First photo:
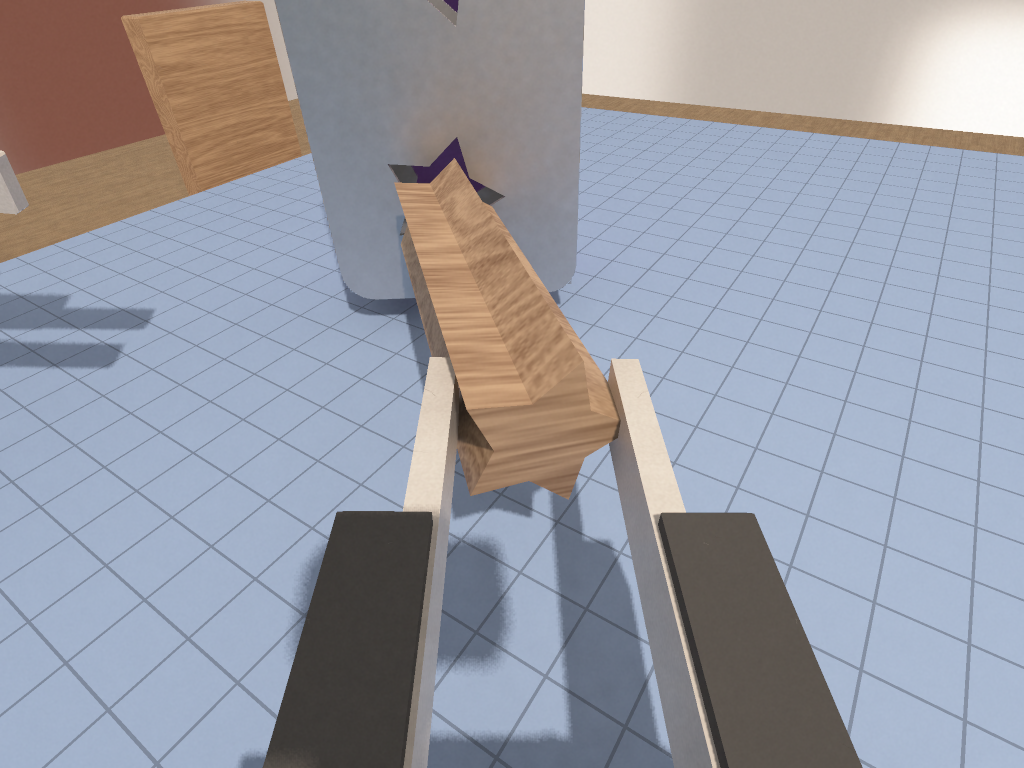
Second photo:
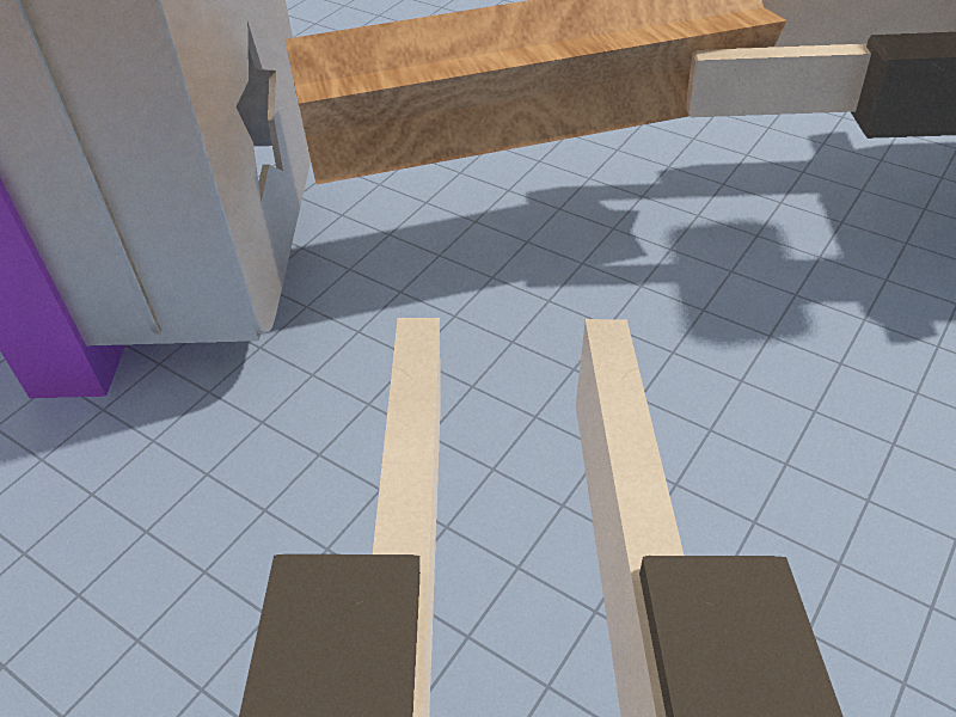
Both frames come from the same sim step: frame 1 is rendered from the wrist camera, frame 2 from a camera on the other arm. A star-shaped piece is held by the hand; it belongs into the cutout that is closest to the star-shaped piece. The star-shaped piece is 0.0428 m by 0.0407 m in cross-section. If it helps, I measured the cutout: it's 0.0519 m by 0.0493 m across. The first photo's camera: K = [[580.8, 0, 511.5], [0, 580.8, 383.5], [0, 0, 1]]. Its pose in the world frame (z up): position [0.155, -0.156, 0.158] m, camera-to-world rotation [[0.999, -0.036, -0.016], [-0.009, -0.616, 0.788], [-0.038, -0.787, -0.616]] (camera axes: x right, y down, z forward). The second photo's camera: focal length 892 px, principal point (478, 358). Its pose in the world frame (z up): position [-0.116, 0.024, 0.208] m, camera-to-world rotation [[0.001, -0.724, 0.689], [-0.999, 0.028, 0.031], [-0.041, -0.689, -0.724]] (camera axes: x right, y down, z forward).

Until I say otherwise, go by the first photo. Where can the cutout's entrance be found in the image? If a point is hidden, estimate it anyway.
(443, 199)

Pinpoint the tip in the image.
(440, 210)

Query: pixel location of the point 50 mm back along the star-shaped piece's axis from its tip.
(463, 260)

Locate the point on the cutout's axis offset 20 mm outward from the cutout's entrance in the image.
(439, 216)

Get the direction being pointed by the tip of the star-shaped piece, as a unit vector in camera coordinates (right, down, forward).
[-0.26, -0.59, 0.77]

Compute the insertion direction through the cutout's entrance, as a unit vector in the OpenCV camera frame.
[-0.01, -0.62, 0.79]

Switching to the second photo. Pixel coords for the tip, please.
(301, 116)

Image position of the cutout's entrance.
(262, 115)

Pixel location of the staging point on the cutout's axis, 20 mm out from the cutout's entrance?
(327, 113)

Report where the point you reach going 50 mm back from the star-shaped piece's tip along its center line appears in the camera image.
(461, 89)

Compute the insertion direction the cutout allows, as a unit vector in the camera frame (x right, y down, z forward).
[-1.00, 0.03, 0.03]

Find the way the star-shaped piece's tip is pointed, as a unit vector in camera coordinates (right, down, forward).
[-0.97, 0.21, -0.14]

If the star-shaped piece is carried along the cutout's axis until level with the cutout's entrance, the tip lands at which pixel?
(262, 117)

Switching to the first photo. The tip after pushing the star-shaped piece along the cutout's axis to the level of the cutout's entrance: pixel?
(443, 200)

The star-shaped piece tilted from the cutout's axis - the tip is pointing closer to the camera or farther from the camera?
farther

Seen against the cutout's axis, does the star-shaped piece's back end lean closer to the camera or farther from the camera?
closer

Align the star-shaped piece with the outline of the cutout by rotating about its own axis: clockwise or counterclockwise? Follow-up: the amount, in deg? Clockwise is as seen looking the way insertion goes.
counterclockwise, 3 degrees

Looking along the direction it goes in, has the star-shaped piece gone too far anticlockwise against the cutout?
No

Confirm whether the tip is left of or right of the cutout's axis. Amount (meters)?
left, 0.0001 m

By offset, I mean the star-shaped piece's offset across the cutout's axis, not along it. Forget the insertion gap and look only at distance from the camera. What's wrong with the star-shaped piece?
Too far from the camera.

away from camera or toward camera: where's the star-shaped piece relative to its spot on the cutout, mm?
away from camera, 0.7 mm

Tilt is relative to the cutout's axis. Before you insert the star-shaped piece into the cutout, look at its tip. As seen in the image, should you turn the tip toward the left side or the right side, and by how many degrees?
The right side, 14 degrees

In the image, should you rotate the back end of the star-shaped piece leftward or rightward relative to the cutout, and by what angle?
Leftward, 14°

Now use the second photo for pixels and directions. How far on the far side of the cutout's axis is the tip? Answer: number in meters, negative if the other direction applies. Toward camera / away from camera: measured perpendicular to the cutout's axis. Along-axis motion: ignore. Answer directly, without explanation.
0.0000

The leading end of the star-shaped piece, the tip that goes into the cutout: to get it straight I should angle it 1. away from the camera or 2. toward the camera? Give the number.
1

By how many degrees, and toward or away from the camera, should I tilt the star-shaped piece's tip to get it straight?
12 degrees, away from the camera.
